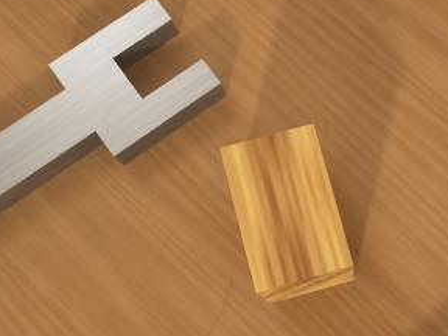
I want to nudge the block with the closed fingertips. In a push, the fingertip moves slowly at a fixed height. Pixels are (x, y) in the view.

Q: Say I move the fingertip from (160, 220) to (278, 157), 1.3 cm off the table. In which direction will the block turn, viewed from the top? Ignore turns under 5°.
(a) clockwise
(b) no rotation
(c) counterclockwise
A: a
